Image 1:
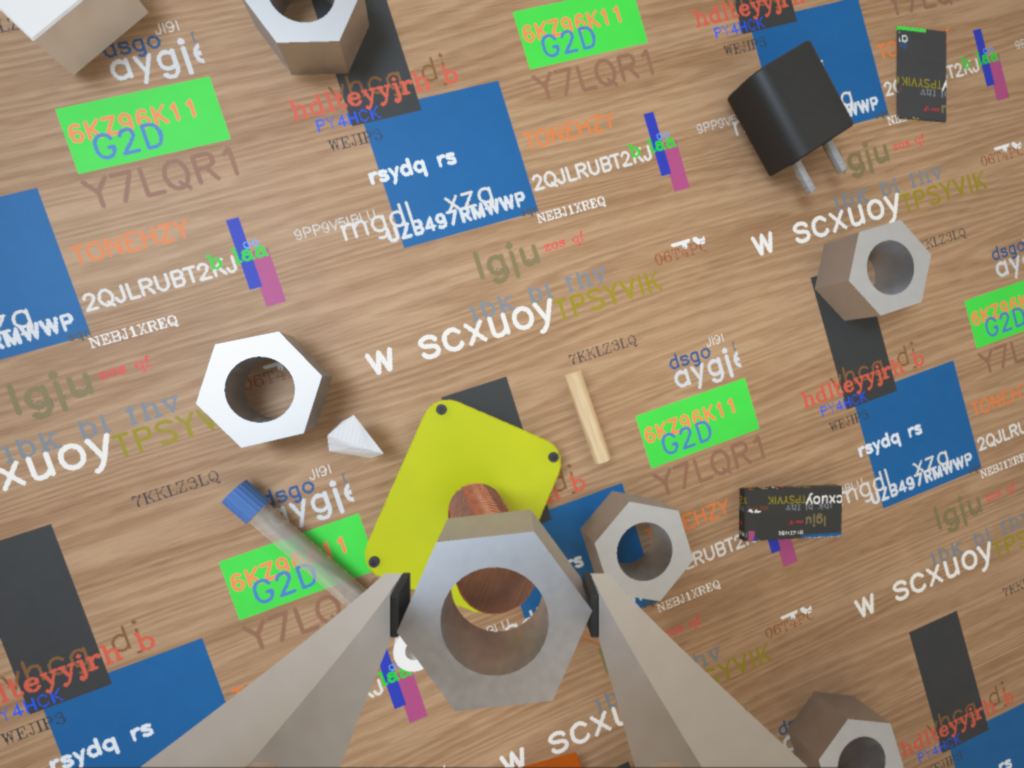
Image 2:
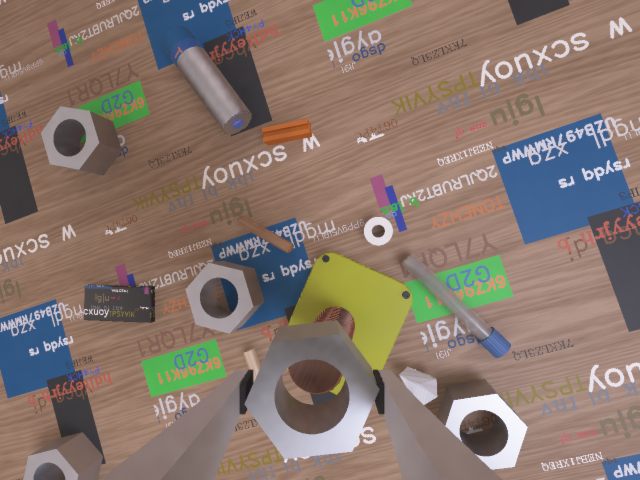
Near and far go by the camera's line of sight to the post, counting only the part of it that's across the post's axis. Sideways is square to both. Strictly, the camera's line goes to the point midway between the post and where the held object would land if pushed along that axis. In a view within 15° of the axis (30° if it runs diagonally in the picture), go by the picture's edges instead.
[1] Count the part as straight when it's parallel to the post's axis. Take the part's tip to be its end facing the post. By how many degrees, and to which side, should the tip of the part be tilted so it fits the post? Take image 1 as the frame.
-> 8° to the left
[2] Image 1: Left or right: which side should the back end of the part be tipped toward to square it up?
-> Right
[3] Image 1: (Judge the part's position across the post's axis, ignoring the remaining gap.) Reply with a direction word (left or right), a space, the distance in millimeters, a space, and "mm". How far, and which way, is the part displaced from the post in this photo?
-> left 0.9 mm
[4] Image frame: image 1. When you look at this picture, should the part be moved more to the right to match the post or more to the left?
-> right
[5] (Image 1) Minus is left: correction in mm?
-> 0.9 mm
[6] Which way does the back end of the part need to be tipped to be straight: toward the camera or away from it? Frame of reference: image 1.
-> The back end needs to be tipped away from the camera.
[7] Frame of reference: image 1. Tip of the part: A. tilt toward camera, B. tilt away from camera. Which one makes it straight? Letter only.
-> A
